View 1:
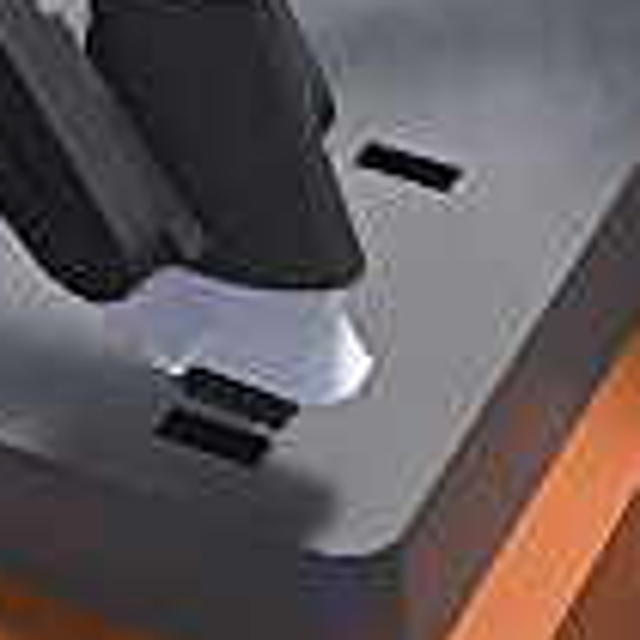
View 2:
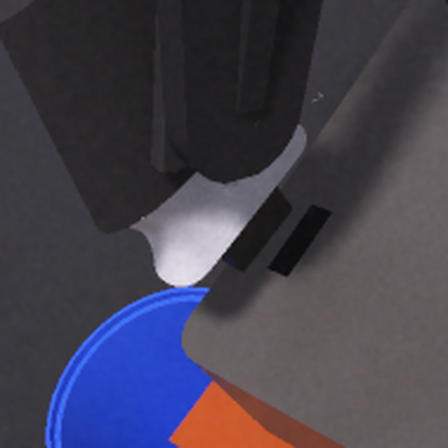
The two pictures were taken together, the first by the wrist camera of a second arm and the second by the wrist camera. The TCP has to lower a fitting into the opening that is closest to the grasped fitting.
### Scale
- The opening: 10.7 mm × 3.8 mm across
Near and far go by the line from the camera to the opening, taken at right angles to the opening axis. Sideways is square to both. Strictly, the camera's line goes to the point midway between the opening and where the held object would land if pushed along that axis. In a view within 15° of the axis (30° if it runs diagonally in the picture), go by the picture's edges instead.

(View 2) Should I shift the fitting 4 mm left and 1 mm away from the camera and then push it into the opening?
No. That move goes the wrong way. Turn the fitting 3.2 deg counterclockwise, as seen from its tail end. Shift the fitting 4 mm right and 1 mm away from the camera. Then slide it straight in.
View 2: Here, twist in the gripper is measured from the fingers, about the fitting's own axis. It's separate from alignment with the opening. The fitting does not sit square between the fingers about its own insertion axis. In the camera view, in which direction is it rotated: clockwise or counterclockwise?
Counterclockwise
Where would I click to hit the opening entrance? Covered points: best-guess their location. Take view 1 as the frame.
(214, 437)
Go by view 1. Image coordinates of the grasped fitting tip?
(243, 402)
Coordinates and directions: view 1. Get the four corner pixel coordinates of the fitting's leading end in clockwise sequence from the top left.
(206, 372), (300, 408), (280, 432), (185, 395)
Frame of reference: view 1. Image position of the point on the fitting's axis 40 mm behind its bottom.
(193, 58)
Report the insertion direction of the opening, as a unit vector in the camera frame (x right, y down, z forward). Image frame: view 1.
[0.02, 0.71, 0.71]
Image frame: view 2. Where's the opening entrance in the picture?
(299, 240)
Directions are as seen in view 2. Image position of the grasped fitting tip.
(259, 236)
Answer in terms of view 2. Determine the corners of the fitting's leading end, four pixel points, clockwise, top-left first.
(273, 201), (292, 210), (244, 272), (226, 262)
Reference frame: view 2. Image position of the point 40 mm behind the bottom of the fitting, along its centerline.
(96, 28)
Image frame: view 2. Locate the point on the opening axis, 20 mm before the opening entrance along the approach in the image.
(230, 150)
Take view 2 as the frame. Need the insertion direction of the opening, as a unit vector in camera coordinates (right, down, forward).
[0.55, 0.63, 0.55]
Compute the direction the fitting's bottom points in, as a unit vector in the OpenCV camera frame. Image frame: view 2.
[0.52, 0.63, 0.58]
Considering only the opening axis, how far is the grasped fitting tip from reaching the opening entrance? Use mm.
7 mm
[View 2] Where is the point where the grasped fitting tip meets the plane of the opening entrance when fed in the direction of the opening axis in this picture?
(282, 264)
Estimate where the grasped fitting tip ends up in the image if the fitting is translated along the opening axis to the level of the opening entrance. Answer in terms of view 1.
(251, 451)
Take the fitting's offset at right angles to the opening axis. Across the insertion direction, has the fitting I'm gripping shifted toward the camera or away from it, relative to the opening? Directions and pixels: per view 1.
It has shifted toward the camera.
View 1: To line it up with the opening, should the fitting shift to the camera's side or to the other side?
the other side
